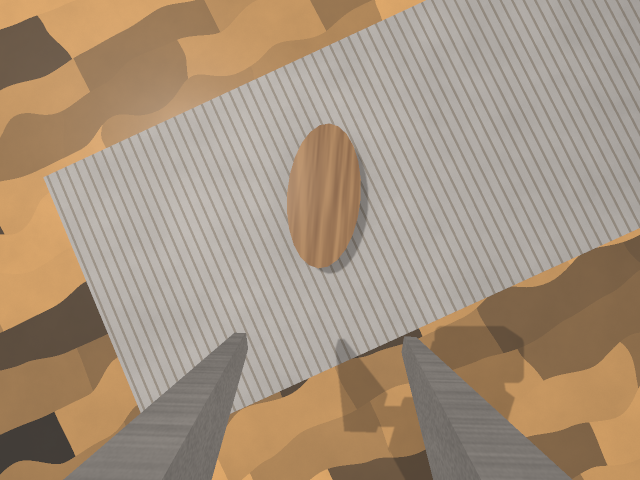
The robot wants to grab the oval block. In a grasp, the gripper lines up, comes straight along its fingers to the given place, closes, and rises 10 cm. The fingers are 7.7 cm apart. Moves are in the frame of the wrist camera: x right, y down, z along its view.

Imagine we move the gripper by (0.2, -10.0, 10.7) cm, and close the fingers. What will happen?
It's held firmly, and lifts cleanly.

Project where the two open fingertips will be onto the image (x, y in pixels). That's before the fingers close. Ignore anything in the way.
(282, 185) and (366, 186)

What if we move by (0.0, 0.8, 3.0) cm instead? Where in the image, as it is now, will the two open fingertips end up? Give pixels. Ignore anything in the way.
(260, 334) and (386, 337)

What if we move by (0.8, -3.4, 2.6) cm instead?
(273, 265) and (402, 268)

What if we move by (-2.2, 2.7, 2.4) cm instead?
(221, 369) and (351, 372)

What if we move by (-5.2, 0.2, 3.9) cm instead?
(184, 319) and (302, 321)

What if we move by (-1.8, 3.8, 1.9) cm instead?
(225, 393) and (360, 397)

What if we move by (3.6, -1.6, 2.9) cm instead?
(318, 295) and (446, 297)

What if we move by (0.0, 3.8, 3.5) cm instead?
(262, 378) and (384, 381)

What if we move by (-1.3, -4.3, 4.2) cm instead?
(246, 250) and (363, 252)
